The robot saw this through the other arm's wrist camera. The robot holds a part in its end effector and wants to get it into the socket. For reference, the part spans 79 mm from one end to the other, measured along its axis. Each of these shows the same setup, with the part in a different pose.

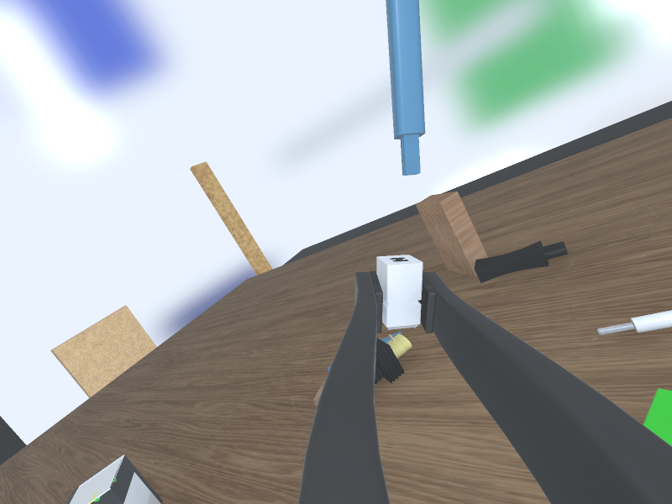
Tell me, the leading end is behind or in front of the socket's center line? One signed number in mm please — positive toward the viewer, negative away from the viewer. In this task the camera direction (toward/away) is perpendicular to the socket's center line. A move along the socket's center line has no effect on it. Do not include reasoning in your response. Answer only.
1
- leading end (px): (411, 174)
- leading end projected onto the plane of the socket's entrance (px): (408, 260)

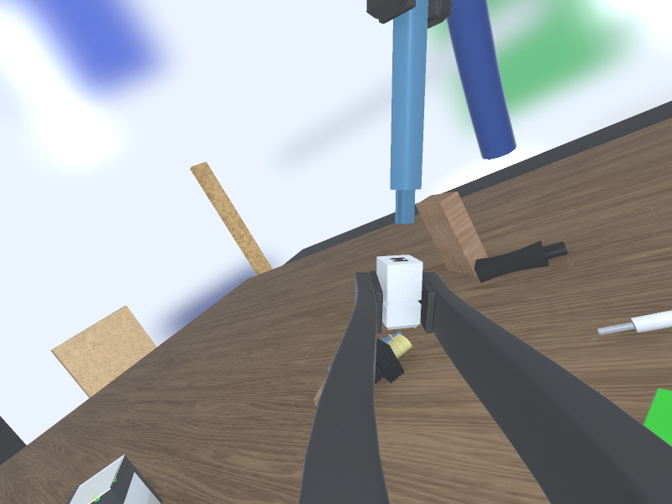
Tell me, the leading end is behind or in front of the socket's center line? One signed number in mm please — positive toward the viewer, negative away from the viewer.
-8
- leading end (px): (404, 223)
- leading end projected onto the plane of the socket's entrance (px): (403, 254)

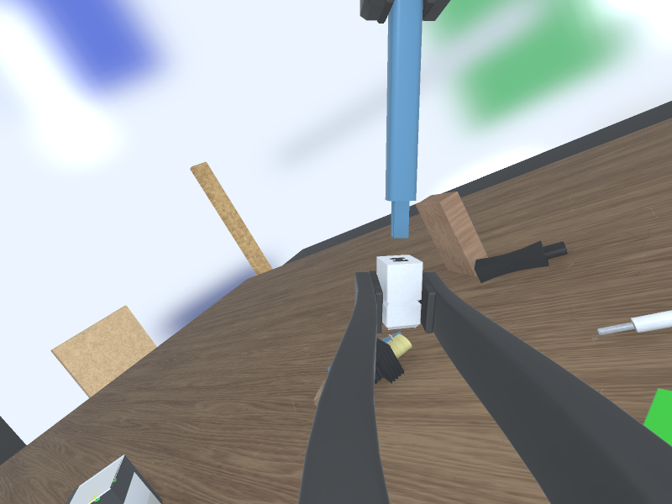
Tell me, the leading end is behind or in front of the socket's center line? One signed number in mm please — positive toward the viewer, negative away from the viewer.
4
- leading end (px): (399, 236)
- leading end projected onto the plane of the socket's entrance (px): (398, 262)

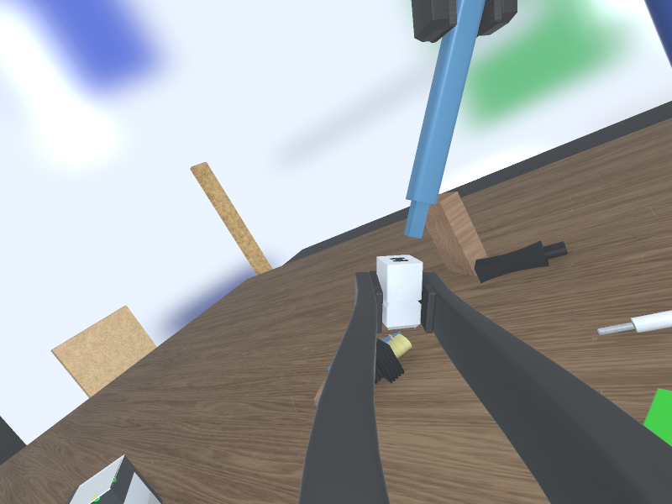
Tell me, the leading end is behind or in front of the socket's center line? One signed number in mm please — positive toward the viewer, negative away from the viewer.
-2
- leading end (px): (412, 236)
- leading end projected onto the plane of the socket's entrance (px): (411, 258)

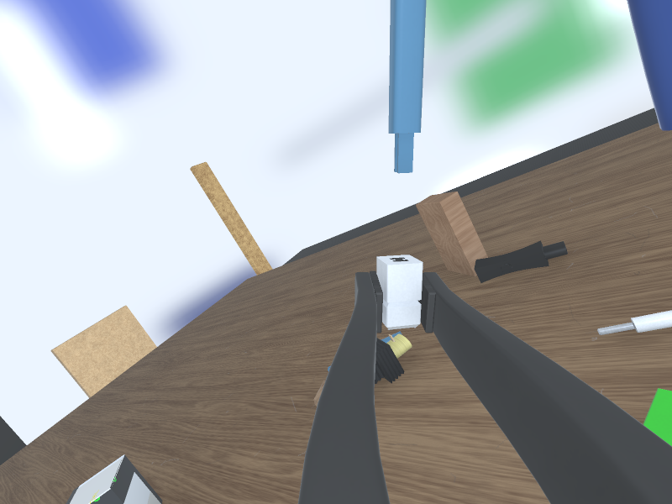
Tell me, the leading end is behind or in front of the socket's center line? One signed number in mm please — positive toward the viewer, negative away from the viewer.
2
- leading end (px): (403, 172)
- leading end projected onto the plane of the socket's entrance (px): (400, 260)

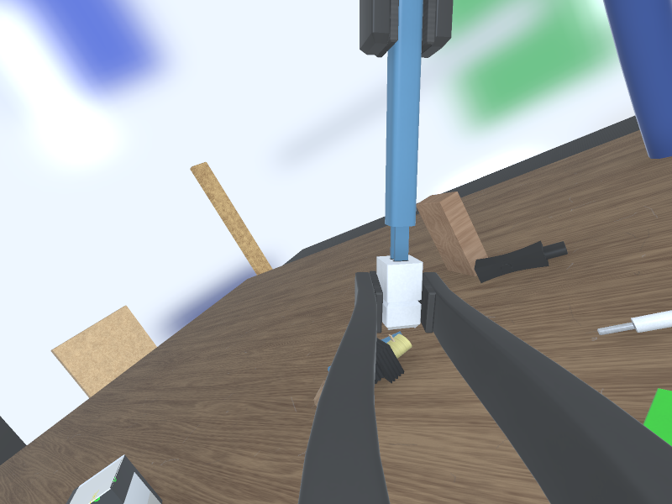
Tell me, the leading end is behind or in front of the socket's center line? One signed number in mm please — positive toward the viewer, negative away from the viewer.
0
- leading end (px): (399, 259)
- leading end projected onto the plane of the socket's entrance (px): (399, 259)

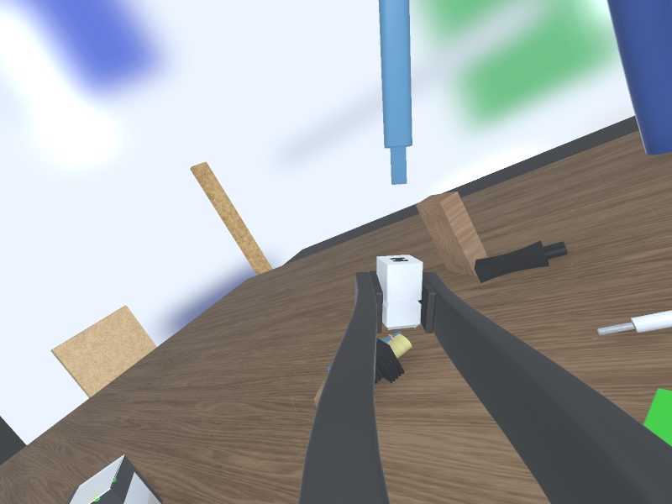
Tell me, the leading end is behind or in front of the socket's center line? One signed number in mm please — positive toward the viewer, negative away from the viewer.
-2
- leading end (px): (399, 184)
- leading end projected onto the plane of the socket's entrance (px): (397, 258)
